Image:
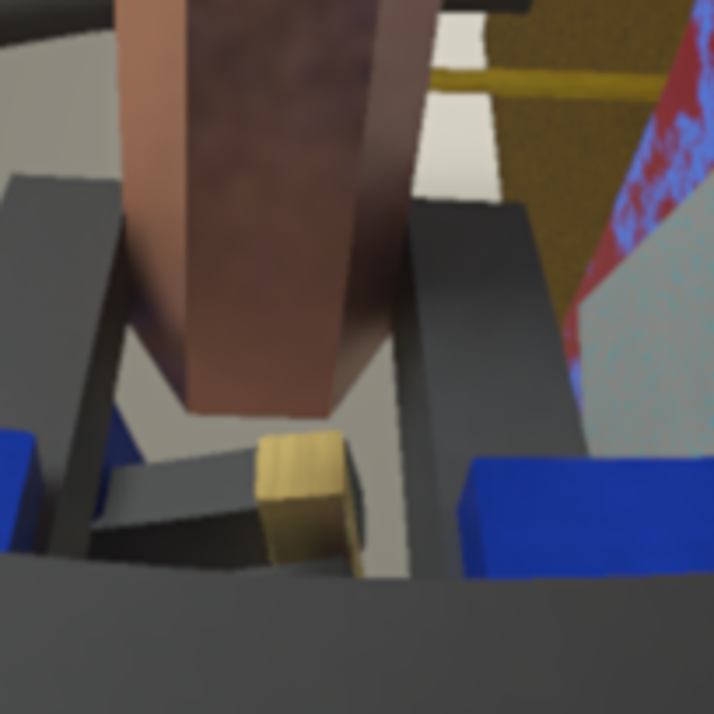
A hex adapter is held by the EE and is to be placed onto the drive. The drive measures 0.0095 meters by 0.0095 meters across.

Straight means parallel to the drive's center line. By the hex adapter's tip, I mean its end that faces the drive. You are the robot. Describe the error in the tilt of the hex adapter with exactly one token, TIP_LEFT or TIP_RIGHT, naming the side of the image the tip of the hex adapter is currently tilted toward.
TIP_LEFT
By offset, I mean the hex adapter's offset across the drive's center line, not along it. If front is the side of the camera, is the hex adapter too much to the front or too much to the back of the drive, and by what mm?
Too much to the front, 5.9 mm.
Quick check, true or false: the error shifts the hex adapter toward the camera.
True
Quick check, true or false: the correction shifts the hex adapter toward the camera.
False
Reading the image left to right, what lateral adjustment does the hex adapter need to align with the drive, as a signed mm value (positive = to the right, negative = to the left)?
+1.3 mm
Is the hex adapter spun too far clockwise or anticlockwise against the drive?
anticlockwise
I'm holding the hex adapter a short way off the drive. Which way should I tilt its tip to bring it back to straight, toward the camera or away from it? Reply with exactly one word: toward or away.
toward
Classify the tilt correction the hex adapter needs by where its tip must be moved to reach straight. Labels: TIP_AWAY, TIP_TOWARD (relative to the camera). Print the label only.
TIP_TOWARD
